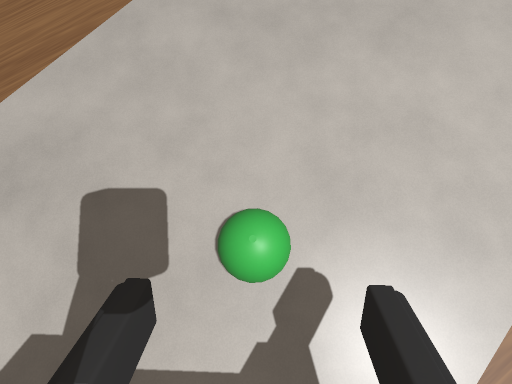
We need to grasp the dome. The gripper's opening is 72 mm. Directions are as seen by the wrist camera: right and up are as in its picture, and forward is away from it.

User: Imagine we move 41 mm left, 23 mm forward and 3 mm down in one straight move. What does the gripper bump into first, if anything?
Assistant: Nothing
